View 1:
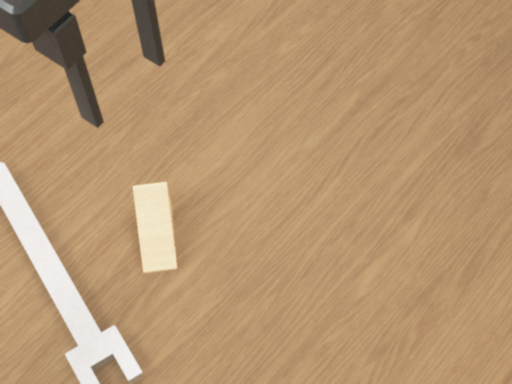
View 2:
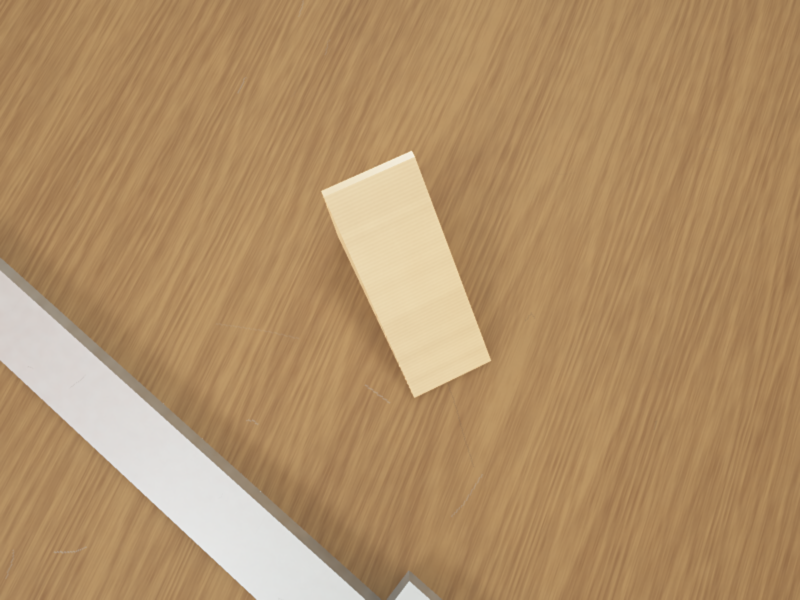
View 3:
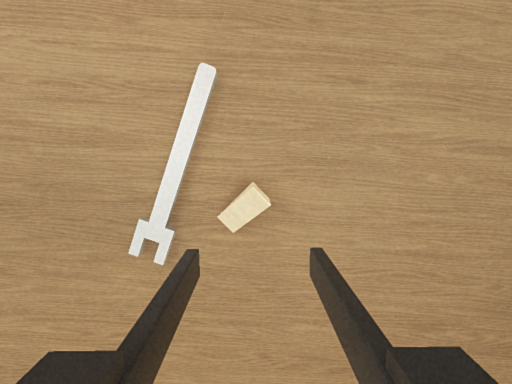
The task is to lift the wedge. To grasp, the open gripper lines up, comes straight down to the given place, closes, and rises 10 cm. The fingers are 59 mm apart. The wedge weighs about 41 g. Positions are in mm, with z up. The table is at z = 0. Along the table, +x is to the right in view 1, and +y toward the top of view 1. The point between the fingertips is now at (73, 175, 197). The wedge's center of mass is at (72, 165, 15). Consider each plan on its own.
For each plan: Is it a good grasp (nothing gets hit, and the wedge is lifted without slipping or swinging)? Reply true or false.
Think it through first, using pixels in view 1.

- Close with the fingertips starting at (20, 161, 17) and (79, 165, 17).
Open fingertips: (95, 225) and (162, 221)
Their height above the table: 17 mm
Way in: a finger hits the wedge at (161, 205).
Answer: false

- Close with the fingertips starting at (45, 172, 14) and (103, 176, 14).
Open fingertips: (125, 216) and (190, 212)
Their height above the table: 14 mm
Way in: clear.
The fingers overlap it by 26 mm from their tips.
Width at the pads: 29 mm
Once gripped, the pads press on it head-on.
Weight: about 41 g
Center of mass: (155, 222), 9 mm horizontally from the middle of where it's gripped
The pads can hold that.
Answer: true

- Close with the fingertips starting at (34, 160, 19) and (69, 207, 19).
Open fingertips: (111, 226) and (154, 179)
Their height above the table: 19 mm
Way in: clear.
The fingers overlap it by 24 mm from their tips.
They meet a corner or a slope.
That's too steep for friction to hold.
Answer: false

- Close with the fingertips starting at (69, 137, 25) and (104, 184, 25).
Open fingertips: (148, 246) and (190, 198)
Their height above the table: 25 mm
Way in: clear.
The fingers overlap it by 8 mm from their tips.
They meet a corner or a slope.
That's too steep for friction to hold.
Answer: false

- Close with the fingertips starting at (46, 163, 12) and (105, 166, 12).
Open fingertips: (126, 226) and (192, 222)
Their height above the table: 12 mm
Way in: clear.
The fingers overlap it by 23 mm from their tips.
Width at the pads: 29 mm
Once gripped, the pads press on it head-on.
Weight: about 41 g
Center of mass: (155, 222), 1 mm horizontally from the middle of where it's gripped
The pads can hold that.
Answer: true

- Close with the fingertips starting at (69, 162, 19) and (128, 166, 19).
Open fingertips: (150, 223) and (217, 219)
Their height above the table: 19 mm
Way in: a finger hits the wedge at (141, 208).
Answer: false

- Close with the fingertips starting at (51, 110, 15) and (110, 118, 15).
Open fingertips: (126, 279) and (194, 270)
Their height above the table: 15 mm
Way in: clear.
Between the pads: nothing. They close 20 mm to the side of it.
Answer: false

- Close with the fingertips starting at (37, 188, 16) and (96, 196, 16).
Open fingertips: (118, 199) and (183, 191)
Their height above the table: 16 mm
Way in: clear.
The fingers overlap it by 27 mm from their tips.
Width at the pads: 29 mm
Once gripped, the pads press on it head-on.
Weight: about 41 g
Center of mass: (155, 222), 23 mm horizontally from the middle of where it's gripped
The pads can hold that.
Answer: true
